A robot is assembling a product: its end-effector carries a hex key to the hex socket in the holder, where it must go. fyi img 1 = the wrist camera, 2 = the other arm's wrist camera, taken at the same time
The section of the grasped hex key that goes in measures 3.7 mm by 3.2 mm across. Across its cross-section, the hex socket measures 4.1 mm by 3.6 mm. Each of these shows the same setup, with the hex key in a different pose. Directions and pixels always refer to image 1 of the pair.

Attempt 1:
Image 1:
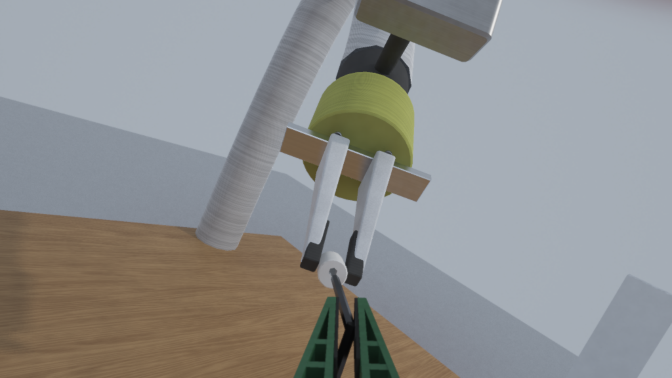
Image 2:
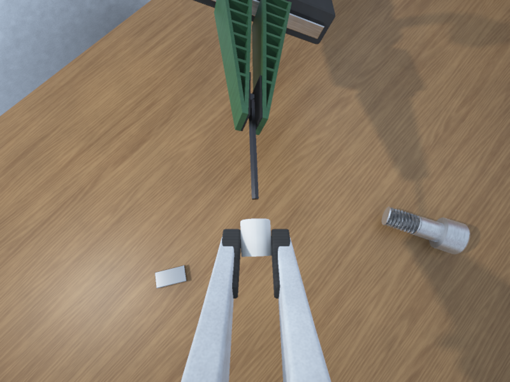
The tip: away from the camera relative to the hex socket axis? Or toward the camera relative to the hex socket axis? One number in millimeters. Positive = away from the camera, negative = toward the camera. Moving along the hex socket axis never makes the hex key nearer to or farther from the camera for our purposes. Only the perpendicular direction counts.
0.0
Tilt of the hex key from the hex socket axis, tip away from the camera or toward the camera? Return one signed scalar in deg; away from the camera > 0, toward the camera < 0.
0
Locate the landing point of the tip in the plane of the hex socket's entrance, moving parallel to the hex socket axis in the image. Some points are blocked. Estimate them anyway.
[332, 271]
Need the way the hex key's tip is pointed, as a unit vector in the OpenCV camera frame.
[-0.09, -0.09, 0.99]

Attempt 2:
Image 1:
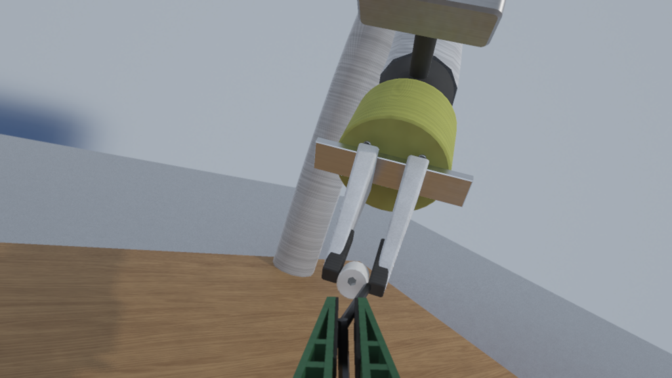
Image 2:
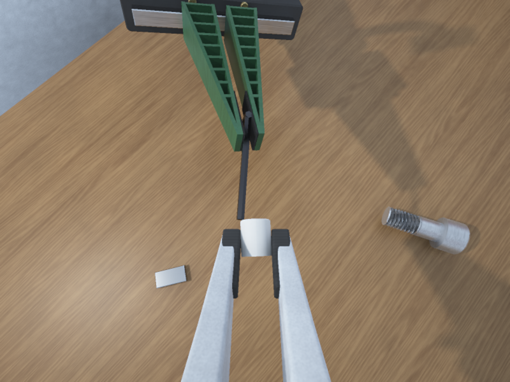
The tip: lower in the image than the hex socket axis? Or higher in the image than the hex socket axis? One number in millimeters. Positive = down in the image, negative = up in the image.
2.1
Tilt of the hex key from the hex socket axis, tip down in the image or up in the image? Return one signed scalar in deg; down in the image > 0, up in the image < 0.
1
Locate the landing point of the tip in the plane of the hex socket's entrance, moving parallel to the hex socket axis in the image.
[367, 286]
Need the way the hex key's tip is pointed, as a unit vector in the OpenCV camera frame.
[0.23, 0.00, 0.97]

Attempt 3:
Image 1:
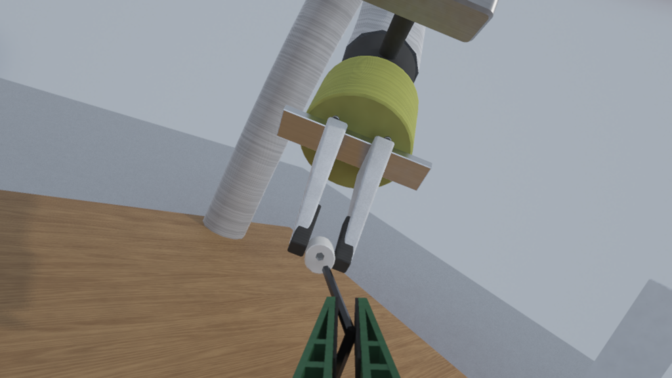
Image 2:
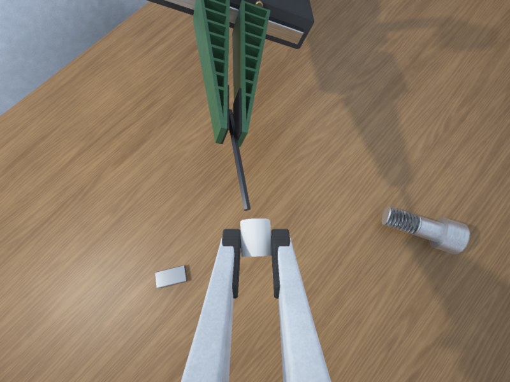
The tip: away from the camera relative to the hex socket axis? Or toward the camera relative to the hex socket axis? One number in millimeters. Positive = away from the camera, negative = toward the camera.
4.3
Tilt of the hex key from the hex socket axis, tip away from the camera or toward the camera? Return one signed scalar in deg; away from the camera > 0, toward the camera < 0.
-6
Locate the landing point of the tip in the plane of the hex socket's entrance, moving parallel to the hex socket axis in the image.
[325, 265]
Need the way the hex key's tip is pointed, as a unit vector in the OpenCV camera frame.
[-0.17, -0.20, 0.97]

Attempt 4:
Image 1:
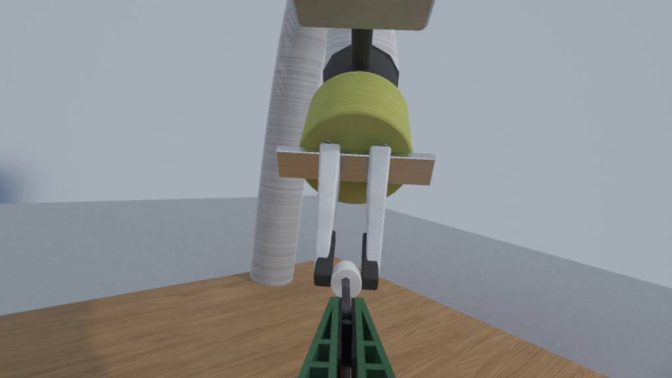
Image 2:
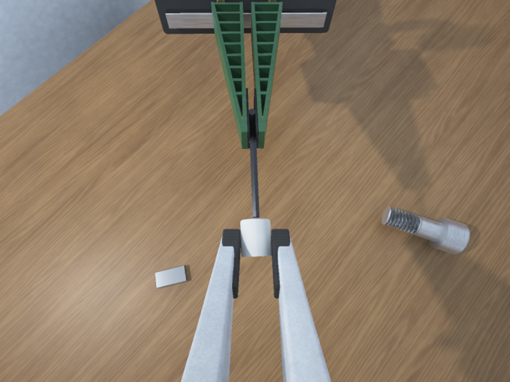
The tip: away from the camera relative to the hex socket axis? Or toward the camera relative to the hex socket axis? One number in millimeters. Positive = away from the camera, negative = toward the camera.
0.0
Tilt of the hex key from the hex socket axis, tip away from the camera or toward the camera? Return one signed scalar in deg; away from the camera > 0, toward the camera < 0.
0
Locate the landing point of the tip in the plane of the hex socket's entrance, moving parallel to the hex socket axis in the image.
[345, 281]
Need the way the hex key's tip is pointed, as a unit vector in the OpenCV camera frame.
[0.03, -0.04, 1.00]

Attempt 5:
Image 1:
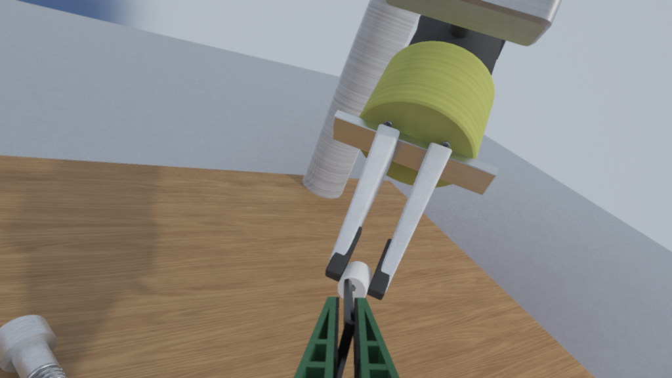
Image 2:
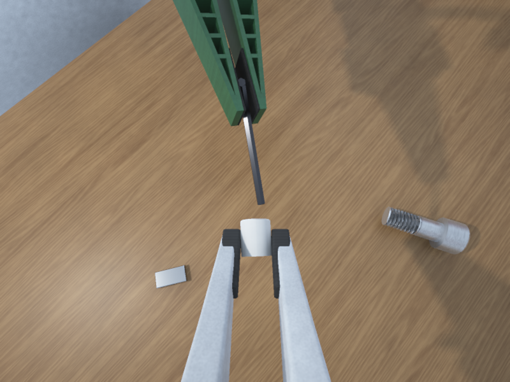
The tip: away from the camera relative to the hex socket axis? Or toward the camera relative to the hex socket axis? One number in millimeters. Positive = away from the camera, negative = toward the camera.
-5.6
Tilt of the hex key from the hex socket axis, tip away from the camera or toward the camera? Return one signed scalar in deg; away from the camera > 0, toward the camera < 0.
17
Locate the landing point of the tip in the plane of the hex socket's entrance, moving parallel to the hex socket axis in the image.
[350, 275]
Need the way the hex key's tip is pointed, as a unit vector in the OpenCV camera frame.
[0.03, -0.04, 1.00]
